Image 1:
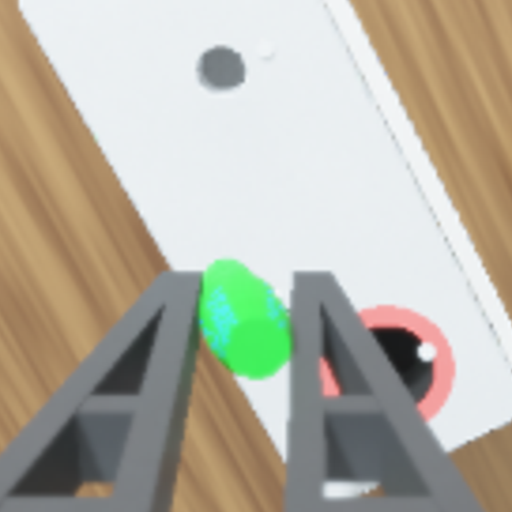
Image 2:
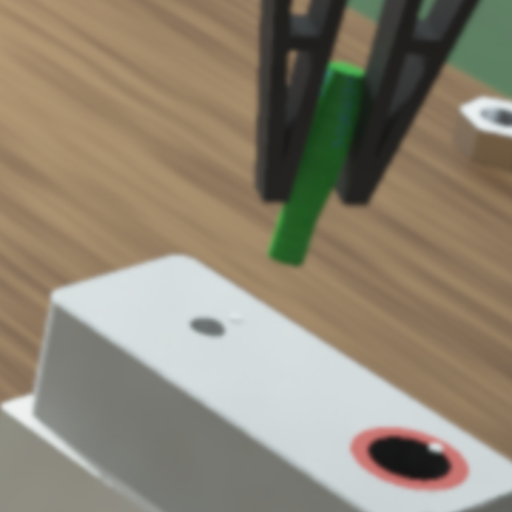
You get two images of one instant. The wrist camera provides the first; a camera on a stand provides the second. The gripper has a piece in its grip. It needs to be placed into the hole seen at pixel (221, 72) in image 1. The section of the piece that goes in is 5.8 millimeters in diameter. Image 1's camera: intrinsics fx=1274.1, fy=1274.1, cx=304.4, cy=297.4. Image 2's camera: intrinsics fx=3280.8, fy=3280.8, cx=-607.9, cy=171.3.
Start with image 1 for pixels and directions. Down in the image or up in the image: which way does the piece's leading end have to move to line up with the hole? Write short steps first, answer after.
Tip at (227, 284), hole at (221, 72)
Gap along the axis ≈ 24.2 mm
Pushed straight in, it lands at (238, 228)
Its miss has a component of 156.8 px down in the image
Scale that way ≈ 8.04 px/mm
Offset = 156.8 / 8.04 = 19.5 mm
Answer: Up

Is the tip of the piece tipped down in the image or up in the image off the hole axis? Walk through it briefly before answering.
Tip at (227, 284)
30 mm back along its center line: (255, 343)
If it were straight, that would be at (206, 385)
The difference has a component of 39.8 px up in the image
At about 11.14 px/mm, that's 39.8 / 11.14 = 3.6 mm
Its rear end leans asin(3.6 / 30) = 7° that way, so its tip points down in the image
Answer: Down
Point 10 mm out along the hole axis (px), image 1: (215, 83)
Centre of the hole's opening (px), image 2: (208, 326)
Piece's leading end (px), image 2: (285, 259)
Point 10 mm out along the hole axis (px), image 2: (220, 274)
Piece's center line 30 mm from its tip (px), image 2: (342, 82)
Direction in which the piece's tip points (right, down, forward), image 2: [-0.20, 0.92, 0.35]
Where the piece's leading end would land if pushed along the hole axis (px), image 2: (255, 390)

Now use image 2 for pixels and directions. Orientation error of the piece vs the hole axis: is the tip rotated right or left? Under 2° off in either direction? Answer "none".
Left

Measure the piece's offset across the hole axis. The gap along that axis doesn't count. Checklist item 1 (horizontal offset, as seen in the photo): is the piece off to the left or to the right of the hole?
Right

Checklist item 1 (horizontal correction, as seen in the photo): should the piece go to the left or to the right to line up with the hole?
Left
